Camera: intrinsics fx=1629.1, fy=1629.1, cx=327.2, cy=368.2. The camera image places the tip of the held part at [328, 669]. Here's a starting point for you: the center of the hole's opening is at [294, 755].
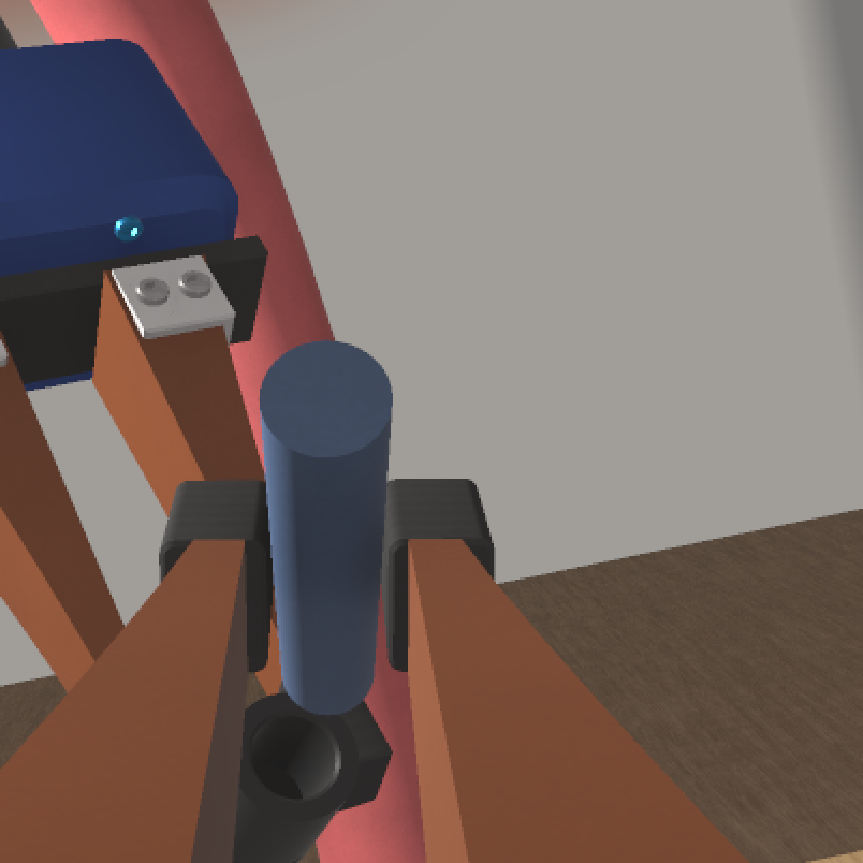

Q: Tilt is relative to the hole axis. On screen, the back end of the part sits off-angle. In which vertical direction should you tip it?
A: Up
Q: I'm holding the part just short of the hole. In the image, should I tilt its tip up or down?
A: Down
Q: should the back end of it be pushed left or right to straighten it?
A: right
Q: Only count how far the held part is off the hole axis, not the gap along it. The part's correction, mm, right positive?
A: 2.1 mm
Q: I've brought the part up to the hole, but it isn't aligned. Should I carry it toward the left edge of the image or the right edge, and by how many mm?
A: The right edge, 2.1 mm
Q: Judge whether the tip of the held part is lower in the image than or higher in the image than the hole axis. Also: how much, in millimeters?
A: higher, 0.5 mm
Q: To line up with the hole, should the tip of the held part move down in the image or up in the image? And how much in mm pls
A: down, 0.5 mm
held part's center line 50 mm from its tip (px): [326, 491]
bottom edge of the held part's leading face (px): [328, 715]
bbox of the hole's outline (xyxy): [251, 714, 336, 797]
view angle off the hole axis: 26°
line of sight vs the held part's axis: 19°
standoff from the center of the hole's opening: 25.5 mm
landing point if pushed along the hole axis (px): [279, 750]
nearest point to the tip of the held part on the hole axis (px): [344, 675]
